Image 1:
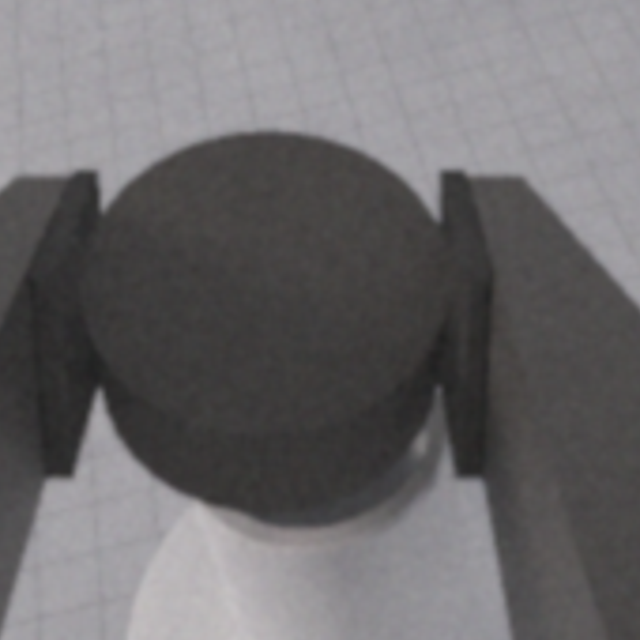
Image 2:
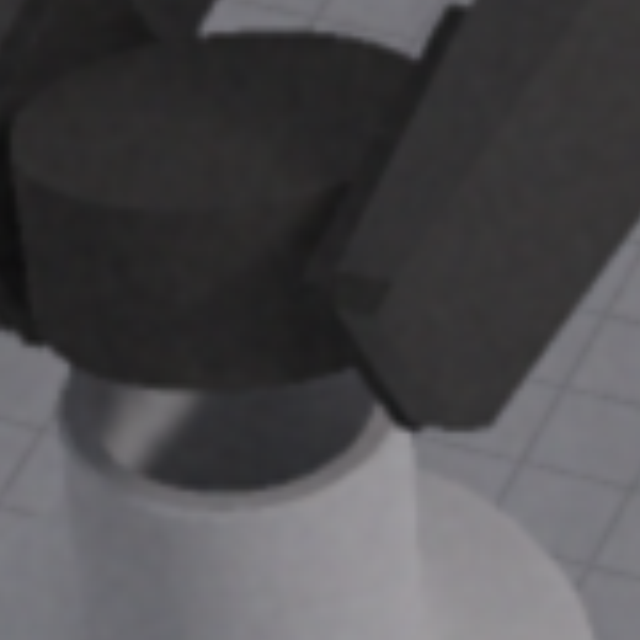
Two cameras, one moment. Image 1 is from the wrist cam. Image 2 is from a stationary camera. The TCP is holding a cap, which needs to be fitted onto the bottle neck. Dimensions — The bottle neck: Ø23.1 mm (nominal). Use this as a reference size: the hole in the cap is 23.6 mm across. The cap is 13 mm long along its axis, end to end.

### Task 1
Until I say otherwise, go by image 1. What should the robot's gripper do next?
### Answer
Tilt the cap's upper end 7.5° left and 13.3° farther from the camera, pivoting on its leading end. Move the cap 2 mm right and 1 mm closer to the camera. Then slide it straight on.
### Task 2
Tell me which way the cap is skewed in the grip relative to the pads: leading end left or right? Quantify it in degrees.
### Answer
0.0°
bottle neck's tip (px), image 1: (316, 437)
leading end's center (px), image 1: (269, 361)
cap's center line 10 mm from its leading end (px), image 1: (266, 291)
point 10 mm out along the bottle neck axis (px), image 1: (293, 357)
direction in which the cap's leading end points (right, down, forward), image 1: [0.00, 0.58, 0.81]
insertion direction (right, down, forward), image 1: [0.18, 0.71, 0.68]
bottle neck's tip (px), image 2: (232, 395)
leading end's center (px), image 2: (246, 297)
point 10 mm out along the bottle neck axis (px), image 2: (222, 278)
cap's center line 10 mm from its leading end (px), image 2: (230, 153)
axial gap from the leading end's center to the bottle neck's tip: 10 mm
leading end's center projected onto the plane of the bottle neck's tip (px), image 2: (255, 408)
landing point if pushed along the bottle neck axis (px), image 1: (292, 437)
